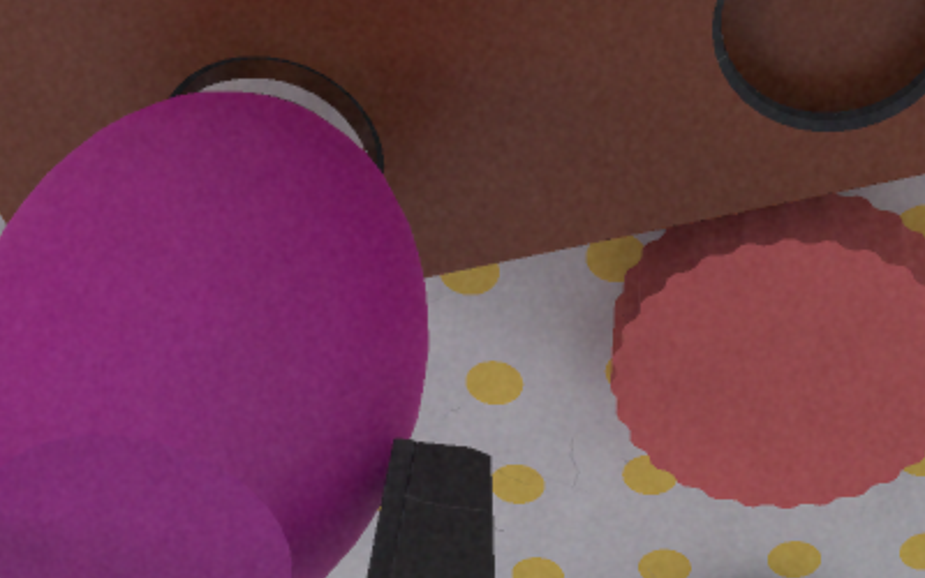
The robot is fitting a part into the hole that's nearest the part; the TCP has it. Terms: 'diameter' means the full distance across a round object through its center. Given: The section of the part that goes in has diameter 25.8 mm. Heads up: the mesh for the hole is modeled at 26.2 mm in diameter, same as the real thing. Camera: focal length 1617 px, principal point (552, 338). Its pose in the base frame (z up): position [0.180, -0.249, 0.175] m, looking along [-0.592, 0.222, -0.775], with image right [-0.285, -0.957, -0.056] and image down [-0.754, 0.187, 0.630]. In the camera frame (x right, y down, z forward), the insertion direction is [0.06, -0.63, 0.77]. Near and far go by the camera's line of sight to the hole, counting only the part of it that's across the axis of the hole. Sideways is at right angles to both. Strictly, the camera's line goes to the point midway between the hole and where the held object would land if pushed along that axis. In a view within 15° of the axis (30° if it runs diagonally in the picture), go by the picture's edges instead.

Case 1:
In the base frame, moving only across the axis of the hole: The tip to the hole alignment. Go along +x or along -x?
-x

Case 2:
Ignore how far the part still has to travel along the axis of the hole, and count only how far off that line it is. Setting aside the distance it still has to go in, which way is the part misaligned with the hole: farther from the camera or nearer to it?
Nearer

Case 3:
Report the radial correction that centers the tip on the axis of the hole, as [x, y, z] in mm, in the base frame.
[-0.9, 0.7, 0.0]

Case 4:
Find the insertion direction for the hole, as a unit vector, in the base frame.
[0.00, 0.00, -1.00]

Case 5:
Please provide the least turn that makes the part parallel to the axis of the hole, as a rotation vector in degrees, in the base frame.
[0, 0, 0]
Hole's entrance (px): (270, 157)
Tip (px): (267, 166)
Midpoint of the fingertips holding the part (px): (176, 432)
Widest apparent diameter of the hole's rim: 216 px
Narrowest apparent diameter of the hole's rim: 173 px
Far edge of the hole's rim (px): (243, 235)
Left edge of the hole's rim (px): (167, 119)
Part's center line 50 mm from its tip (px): (170, 447)
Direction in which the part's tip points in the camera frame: [0.05, -0.63, 0.77]
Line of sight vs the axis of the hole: 35°
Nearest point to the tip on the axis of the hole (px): (265, 173)
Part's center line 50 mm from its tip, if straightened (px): (168, 447)
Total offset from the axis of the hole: 1.1 mm
